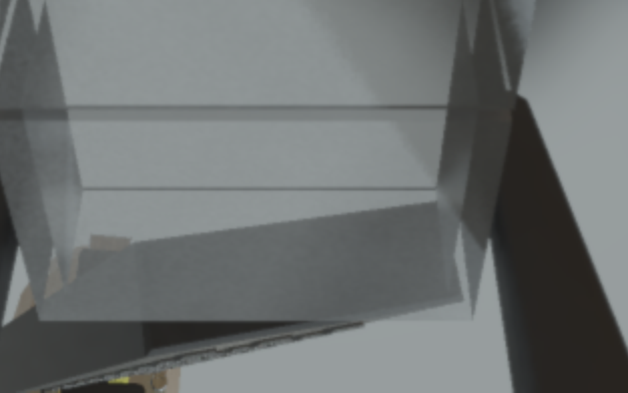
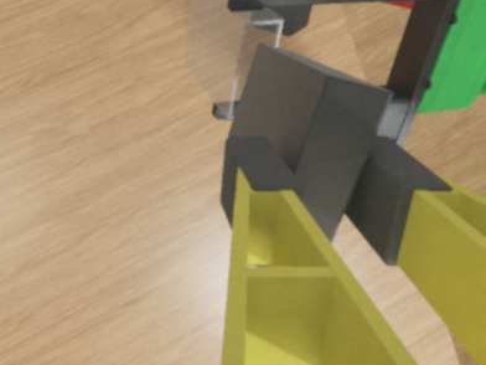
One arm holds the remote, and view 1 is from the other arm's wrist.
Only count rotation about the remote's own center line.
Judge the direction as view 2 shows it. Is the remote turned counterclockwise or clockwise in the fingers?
Clockwise

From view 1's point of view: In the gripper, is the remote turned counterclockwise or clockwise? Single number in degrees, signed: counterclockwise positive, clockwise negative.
14.9

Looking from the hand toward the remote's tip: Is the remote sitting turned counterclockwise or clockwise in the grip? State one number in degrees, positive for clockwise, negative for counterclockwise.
14.9
